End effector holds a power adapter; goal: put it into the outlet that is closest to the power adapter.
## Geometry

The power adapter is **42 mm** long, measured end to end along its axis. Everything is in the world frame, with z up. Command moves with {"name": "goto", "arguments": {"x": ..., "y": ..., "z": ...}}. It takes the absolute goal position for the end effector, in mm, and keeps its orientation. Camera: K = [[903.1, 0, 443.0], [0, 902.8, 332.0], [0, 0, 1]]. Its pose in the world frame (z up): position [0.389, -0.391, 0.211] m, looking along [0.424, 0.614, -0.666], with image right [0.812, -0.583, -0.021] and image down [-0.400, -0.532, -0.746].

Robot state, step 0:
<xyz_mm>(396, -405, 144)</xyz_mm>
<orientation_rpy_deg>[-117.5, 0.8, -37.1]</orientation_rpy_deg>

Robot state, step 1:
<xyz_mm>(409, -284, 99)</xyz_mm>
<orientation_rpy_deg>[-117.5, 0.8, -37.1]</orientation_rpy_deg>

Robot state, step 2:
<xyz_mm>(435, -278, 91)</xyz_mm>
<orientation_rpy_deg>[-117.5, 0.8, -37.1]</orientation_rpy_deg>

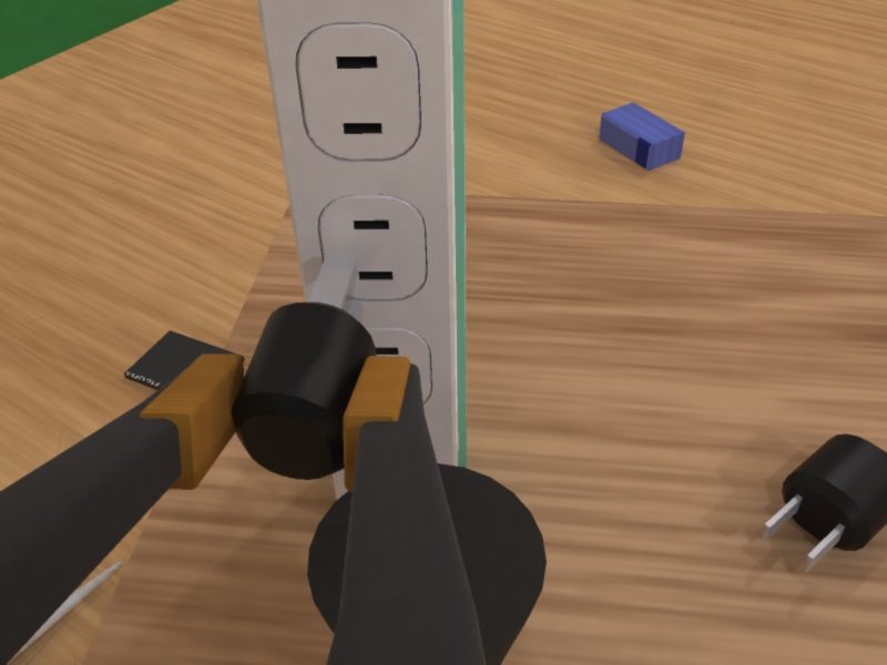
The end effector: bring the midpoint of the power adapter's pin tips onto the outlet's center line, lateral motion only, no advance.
{"name": "goto", "arguments": {"x": 440, "y": -282, "z": 97}}

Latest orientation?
[-117.5, 0.8, -37.1]

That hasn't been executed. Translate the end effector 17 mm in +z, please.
{"name": "goto", "arguments": {"x": 435, "y": -278, "z": 108}}
